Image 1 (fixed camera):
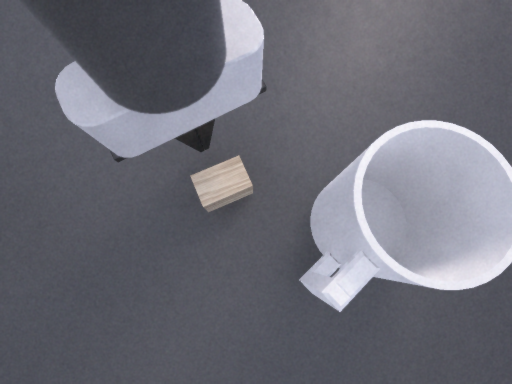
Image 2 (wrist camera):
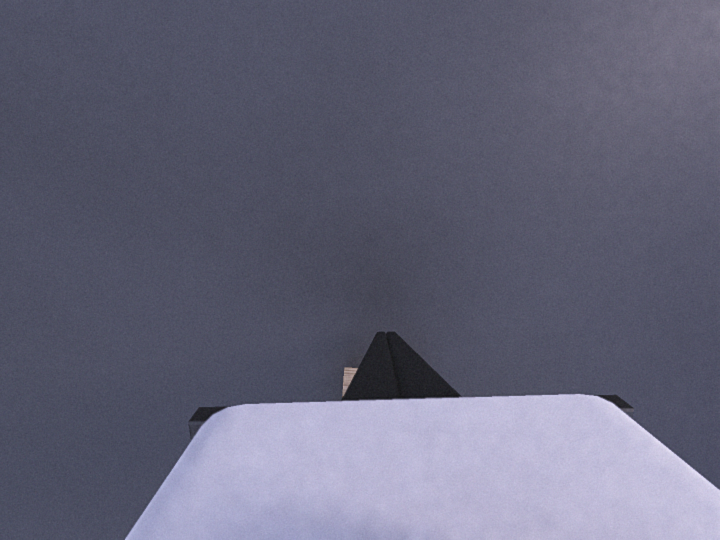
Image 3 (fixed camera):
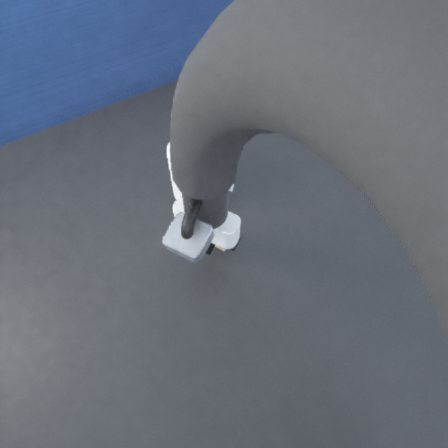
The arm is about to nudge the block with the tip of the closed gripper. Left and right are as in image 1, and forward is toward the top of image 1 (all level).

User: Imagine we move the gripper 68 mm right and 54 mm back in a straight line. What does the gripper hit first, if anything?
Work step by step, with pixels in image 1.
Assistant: Path of the gripper's tip: (203, 147) to (291, 216)
Height above the table: 14 mm to 14 mm
After 21 mm, a finger hits the block at (217, 165).
Answer: The block
